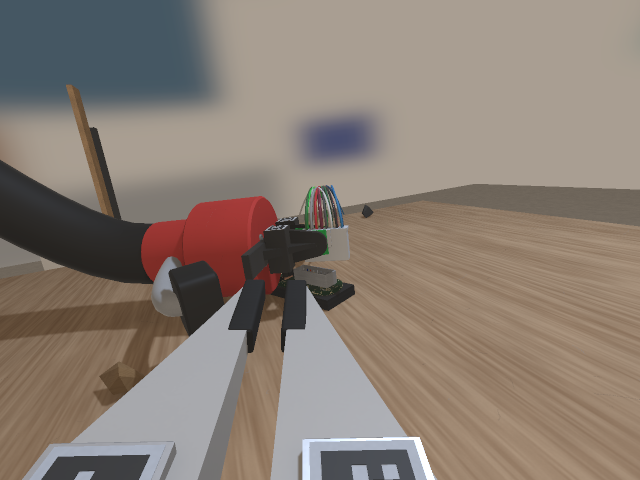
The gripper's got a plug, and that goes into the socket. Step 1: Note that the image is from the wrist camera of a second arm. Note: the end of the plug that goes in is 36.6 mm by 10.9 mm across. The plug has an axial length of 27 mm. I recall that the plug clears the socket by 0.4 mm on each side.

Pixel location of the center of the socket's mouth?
[313, 269]
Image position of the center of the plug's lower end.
[327, 259]
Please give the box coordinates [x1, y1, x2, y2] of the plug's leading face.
[305, 256, 350, 262]
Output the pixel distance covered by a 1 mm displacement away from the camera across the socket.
0.4
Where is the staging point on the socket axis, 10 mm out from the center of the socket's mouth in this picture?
[312, 258]
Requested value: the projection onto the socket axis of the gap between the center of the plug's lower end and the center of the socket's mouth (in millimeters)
12.6 mm
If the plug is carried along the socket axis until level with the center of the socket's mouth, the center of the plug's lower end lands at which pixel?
[329, 273]
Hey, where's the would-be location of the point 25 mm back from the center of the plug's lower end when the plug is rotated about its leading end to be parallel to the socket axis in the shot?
[324, 230]
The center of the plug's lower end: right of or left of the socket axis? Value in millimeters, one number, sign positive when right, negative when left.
13.1
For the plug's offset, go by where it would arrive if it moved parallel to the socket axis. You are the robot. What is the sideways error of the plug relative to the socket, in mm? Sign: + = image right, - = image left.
+13.1 mm
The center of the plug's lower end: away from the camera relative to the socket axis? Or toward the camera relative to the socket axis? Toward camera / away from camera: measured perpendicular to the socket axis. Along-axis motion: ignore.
toward
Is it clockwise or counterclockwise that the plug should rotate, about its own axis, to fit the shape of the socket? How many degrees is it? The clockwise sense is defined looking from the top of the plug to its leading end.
clockwise, 31 degrees
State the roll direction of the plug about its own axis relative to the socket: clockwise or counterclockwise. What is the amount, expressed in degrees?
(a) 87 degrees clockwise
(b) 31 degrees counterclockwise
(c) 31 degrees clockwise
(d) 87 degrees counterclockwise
b
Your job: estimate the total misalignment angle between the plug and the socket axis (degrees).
2 degrees
